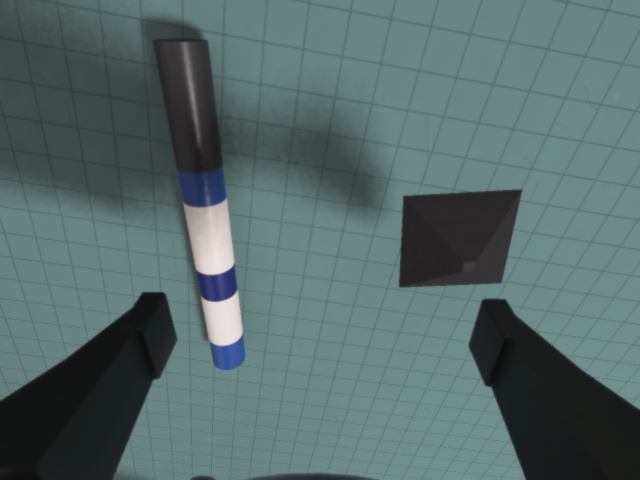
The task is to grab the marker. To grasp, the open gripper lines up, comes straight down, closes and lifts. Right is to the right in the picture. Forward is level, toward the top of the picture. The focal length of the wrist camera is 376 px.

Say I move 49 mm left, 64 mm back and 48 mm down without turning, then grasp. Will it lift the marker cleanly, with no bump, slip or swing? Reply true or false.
true
